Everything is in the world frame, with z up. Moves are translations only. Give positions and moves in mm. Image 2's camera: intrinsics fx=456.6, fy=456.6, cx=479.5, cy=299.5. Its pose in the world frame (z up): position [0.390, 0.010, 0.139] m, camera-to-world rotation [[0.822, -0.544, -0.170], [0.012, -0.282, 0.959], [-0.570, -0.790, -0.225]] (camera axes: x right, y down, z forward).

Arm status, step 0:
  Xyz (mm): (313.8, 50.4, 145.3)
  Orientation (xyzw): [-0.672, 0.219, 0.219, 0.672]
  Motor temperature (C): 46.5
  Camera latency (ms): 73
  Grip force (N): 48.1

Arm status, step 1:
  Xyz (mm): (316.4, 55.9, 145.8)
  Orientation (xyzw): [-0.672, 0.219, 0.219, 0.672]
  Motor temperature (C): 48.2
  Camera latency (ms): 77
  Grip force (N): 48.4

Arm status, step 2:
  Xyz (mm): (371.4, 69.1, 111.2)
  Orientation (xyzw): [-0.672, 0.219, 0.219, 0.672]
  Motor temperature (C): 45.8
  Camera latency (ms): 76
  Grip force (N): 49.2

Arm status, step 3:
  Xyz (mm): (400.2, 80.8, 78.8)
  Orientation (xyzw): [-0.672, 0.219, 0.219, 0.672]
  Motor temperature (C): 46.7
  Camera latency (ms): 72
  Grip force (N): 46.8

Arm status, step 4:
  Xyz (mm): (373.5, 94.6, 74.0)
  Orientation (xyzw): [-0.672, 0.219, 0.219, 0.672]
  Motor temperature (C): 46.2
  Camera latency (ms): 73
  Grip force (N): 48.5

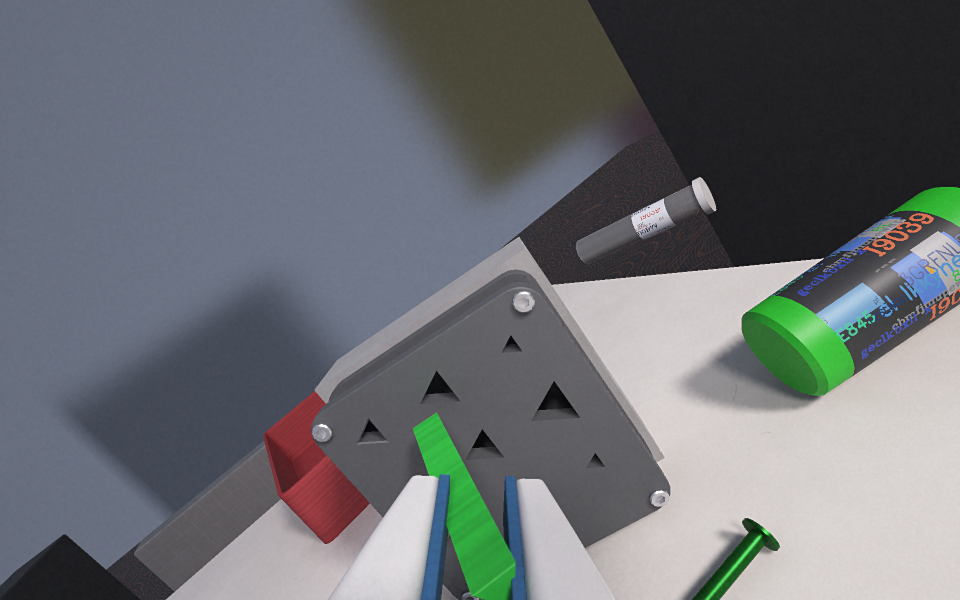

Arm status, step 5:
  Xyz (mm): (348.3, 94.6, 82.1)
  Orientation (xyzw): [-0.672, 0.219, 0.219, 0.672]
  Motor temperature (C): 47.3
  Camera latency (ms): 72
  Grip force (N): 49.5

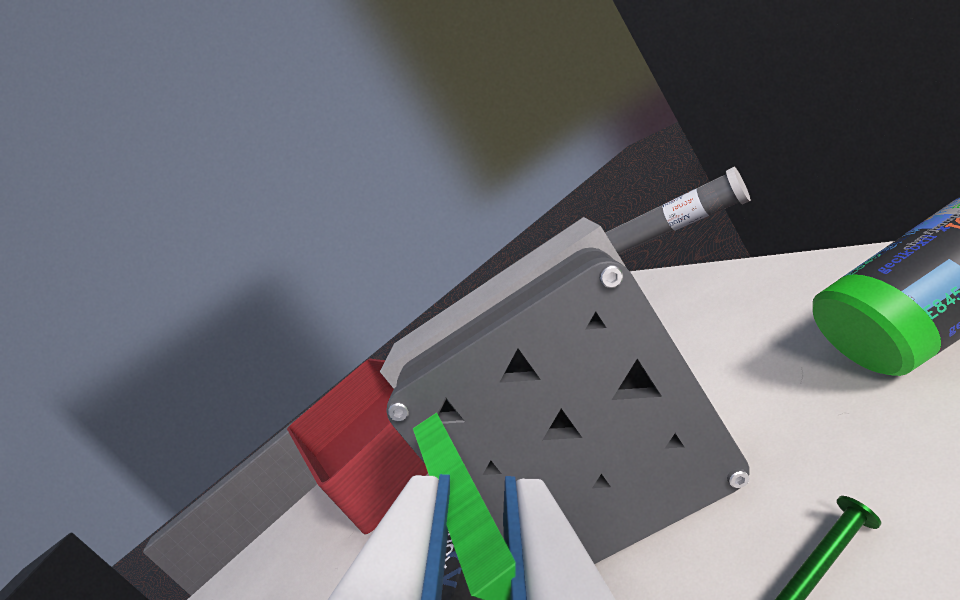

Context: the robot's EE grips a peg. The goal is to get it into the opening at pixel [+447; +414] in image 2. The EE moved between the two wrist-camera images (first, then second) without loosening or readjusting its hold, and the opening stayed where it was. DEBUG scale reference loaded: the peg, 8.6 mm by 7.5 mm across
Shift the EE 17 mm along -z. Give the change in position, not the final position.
(0.0, 0.0, -17.0)

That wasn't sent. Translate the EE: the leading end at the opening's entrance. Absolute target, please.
(352.9, 101.3, 79.3)
